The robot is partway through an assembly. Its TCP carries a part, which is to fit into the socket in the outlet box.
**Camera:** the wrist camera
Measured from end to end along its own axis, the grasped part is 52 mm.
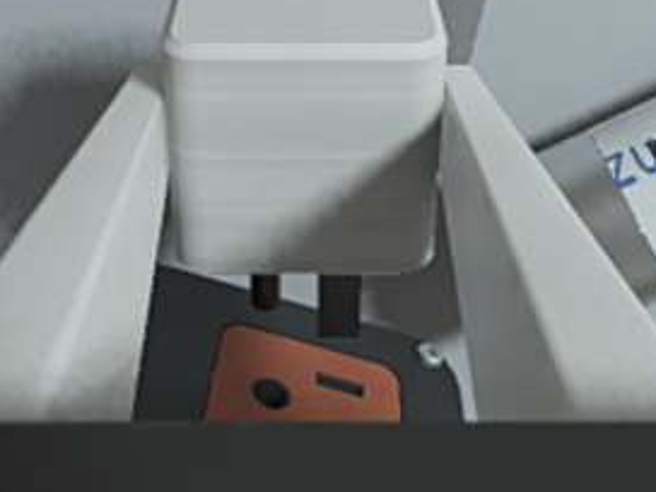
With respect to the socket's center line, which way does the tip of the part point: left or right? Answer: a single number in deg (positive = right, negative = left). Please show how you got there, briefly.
Tip at (303, 302)
50 mm back along its center line: (303, 19)
If it were straight, that would be at (398, 7)
The difference has a component of 81.9 px left
At about 7.19 px/mm, that's 81.9 / 7.19 = 11.4 mm
Its back end leans asin(11.4 / 50) = 13° that way, so its tip points right
Answer: +13
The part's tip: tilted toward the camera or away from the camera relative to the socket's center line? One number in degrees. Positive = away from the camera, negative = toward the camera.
+13
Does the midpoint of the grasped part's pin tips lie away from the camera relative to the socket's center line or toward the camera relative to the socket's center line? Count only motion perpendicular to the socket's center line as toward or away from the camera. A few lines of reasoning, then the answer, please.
Tip at (303, 302), socket at (307, 403)
Gap along the axis ≈ 15.0 mm
Pushed straight in, it lands at (278, 382)
Its miss has a component of 8.3 px away from the camera
Scale that way ≈ 4.39 px/mm
Offset = 8.3 / 4.39 = 1.9 mm
Answer: Away
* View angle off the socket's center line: 51°
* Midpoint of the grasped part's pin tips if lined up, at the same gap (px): (334, 322)
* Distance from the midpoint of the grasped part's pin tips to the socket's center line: 5.7 mm
